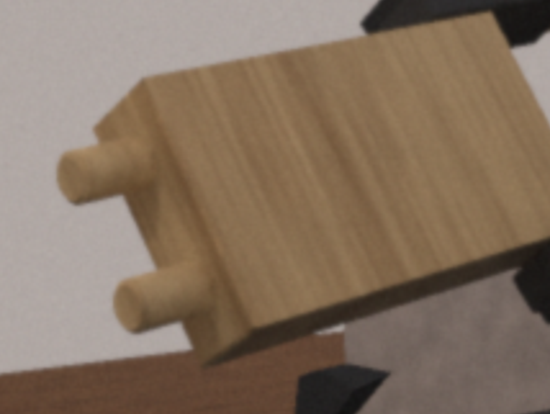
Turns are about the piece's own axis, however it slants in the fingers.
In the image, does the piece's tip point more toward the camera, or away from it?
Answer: Toward
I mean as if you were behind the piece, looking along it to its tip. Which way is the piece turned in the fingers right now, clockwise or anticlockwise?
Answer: Anticlockwise
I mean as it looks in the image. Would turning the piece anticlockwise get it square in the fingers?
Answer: Yes
